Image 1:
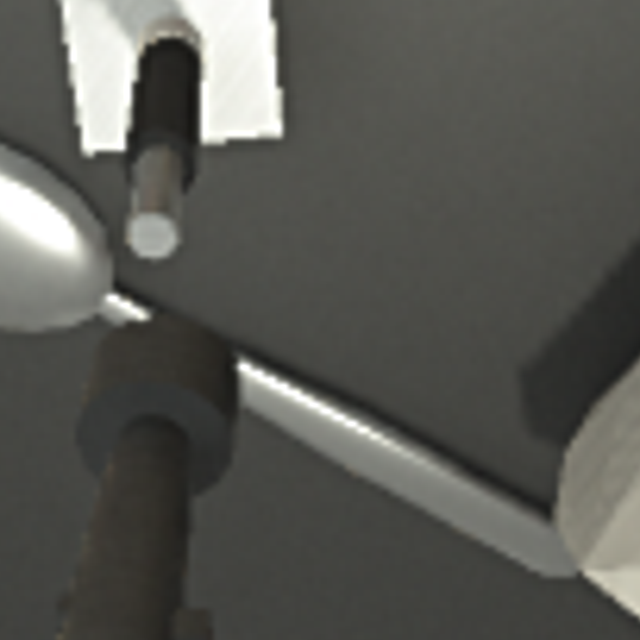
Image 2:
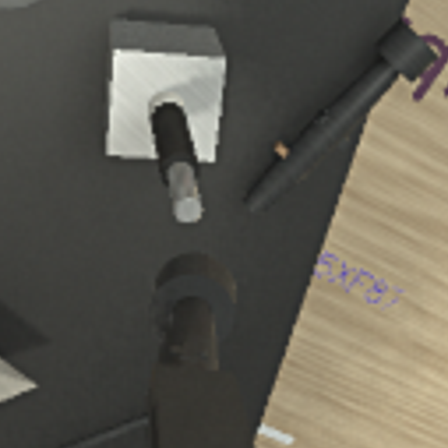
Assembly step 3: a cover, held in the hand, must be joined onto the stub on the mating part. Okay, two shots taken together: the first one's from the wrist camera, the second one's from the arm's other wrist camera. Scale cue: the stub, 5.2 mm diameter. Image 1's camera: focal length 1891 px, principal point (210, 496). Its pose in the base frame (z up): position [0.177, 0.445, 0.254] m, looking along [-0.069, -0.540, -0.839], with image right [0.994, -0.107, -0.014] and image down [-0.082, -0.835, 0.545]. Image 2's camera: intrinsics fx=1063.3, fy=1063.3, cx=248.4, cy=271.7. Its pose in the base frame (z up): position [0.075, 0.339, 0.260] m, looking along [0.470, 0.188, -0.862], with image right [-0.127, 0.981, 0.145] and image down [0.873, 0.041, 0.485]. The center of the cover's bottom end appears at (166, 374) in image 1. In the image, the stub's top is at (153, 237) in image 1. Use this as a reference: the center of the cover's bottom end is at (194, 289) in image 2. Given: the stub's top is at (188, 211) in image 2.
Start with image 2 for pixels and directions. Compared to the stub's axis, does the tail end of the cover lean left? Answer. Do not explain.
Yes
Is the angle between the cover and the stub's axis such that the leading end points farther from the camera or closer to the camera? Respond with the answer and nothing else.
Farther
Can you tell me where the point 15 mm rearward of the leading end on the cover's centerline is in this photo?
(191, 328)
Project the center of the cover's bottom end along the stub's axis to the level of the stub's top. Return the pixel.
(180, 220)
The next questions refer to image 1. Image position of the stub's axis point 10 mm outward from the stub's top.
(149, 282)
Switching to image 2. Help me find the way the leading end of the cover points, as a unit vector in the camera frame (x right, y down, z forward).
[-0.01, -0.39, 0.92]
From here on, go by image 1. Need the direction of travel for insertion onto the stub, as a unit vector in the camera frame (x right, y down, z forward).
[0.01, -0.54, 0.84]
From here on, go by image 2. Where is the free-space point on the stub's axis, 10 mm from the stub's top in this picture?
(194, 235)
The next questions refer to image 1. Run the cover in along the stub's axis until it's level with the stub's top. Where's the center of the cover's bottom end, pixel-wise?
(175, 247)
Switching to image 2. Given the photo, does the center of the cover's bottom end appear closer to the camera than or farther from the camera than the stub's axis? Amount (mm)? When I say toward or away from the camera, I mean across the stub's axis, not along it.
1.6 mm farther
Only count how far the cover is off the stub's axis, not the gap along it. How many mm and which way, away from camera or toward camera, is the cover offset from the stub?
1.6 mm away from the camera.
